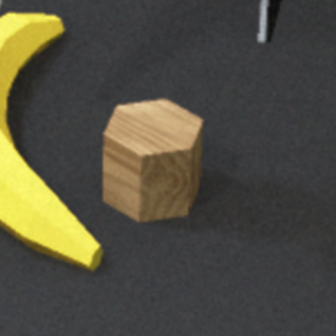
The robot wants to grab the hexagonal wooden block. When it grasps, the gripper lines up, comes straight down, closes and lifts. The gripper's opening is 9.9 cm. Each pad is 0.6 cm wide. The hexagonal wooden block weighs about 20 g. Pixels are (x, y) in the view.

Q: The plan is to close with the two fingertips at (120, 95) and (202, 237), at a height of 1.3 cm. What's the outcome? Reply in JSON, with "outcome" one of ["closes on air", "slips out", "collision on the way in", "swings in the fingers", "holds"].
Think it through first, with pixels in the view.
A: Way in: clear.
The fingers overlap it by 1.9 cm from their tips.
Width at the pads: 3.4 cm
Once gripped, the pads press on it head-on.
Weight: about 20 g
Center of mass: (152, 160), 0.3 cm horizontally from the middle of where it's gripped
The pads can hold that.
Answer: {"outcome": "holds"}
